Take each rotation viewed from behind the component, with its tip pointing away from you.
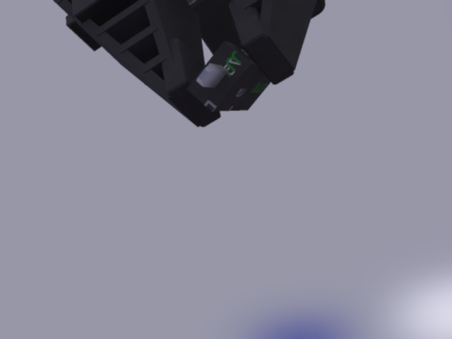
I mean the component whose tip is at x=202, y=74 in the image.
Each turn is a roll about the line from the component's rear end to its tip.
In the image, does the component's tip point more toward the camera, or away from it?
Toward
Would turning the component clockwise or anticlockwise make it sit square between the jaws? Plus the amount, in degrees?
Anticlockwise, 20.3°
